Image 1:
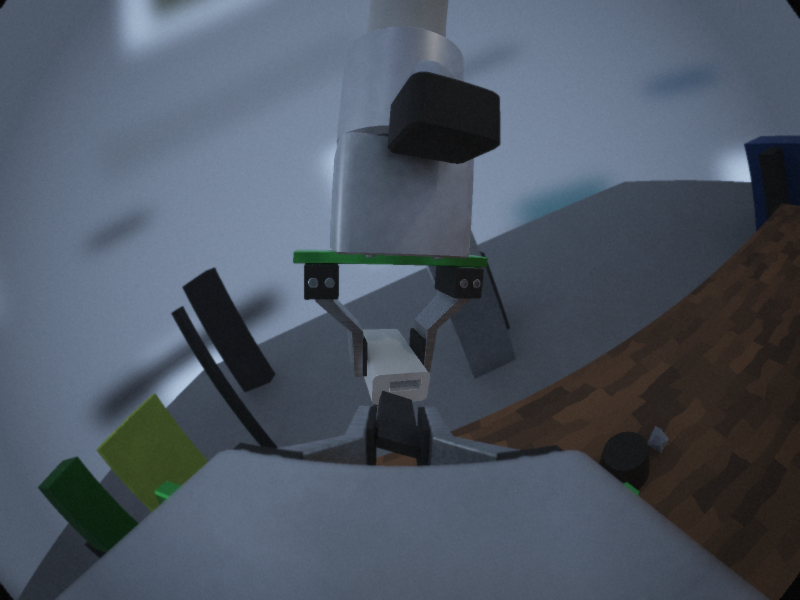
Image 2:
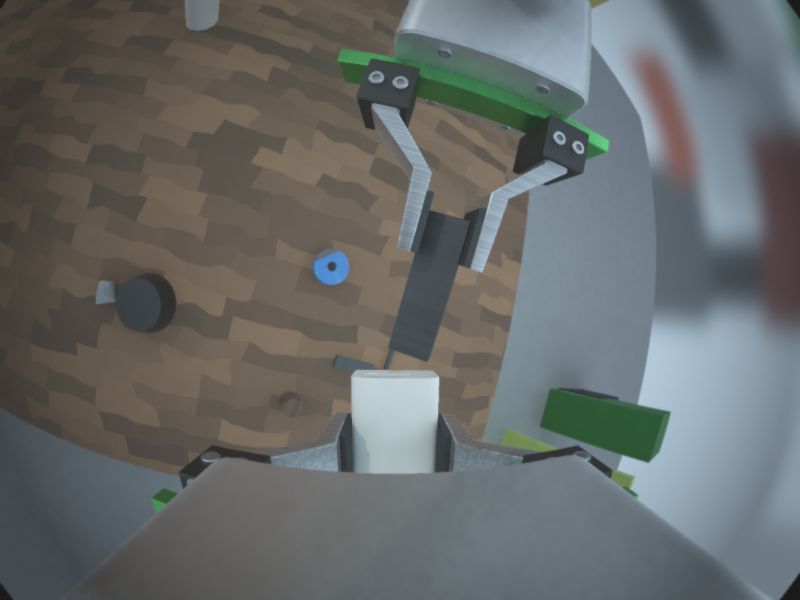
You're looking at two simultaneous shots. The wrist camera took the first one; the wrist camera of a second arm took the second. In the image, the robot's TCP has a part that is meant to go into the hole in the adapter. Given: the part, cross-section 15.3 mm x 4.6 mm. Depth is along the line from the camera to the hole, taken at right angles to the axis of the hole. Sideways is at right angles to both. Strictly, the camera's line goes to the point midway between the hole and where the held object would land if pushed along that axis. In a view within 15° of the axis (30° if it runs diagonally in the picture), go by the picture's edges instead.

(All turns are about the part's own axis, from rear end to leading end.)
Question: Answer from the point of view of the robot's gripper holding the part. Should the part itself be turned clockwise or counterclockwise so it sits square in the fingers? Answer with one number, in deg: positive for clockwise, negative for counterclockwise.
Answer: -18
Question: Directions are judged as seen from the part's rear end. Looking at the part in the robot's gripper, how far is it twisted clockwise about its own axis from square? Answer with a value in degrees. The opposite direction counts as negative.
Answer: 18
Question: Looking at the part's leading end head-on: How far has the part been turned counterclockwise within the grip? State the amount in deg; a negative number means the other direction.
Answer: 18
